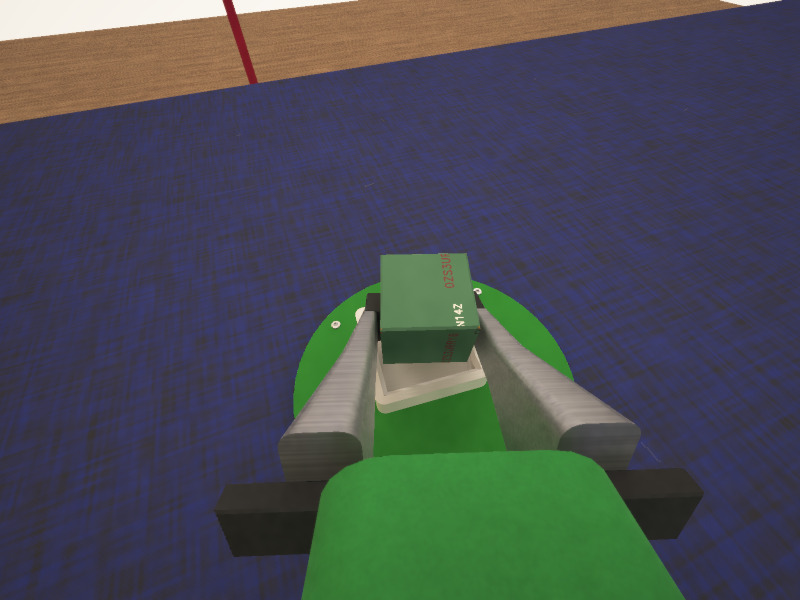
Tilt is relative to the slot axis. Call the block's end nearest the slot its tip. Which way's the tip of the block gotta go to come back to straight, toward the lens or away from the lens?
Toward

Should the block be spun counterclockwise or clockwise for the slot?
Counterclockwise

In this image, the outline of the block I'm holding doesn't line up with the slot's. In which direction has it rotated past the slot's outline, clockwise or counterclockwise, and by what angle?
Clockwise, 14°.

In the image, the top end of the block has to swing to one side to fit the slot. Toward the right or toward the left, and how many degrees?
Toward the left, 2°

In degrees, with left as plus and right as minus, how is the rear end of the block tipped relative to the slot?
-2°

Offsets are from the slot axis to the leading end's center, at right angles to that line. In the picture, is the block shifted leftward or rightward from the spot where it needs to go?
It's shifted rightward.

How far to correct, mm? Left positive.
1.4 mm
